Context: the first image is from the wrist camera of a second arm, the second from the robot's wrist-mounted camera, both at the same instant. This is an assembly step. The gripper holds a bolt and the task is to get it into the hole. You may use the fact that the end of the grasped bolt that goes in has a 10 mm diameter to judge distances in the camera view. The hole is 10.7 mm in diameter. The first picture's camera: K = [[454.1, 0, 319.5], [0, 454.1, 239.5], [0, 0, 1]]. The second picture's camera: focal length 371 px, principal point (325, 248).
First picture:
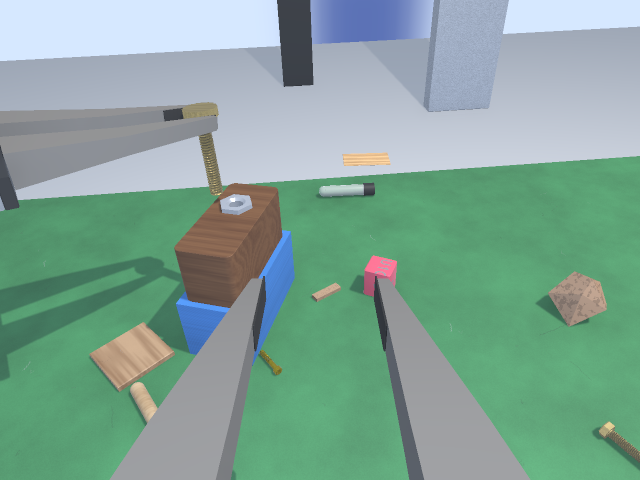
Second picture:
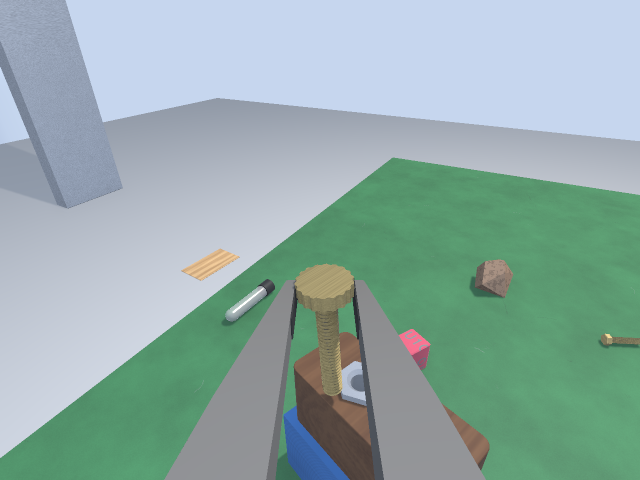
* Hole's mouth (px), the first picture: (235, 202)
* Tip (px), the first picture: (217, 192)
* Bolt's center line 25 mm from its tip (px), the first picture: (210, 162)
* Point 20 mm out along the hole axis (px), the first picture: (232, 178)
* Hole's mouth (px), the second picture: (361, 380)
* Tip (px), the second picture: (332, 388)
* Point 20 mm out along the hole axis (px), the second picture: (362, 352)
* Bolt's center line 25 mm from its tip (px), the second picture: (329, 351)
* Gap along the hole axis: 4 mm
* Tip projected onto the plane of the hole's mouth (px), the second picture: (332, 393)
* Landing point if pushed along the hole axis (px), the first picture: (217, 197)
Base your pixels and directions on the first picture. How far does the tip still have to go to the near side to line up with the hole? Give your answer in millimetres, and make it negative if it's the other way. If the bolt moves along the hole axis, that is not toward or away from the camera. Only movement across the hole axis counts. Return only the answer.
11
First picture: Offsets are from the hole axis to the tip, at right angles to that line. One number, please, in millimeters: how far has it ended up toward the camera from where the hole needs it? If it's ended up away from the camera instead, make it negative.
-11 mm
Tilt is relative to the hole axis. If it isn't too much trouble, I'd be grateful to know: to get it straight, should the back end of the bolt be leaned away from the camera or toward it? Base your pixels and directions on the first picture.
Toward
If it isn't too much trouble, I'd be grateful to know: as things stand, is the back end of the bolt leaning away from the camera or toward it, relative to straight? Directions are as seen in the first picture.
Away
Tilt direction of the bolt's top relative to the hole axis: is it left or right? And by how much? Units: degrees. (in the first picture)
1 degree left
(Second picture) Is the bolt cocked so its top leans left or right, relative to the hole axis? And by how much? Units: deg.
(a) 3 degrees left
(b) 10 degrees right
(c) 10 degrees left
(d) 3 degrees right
a
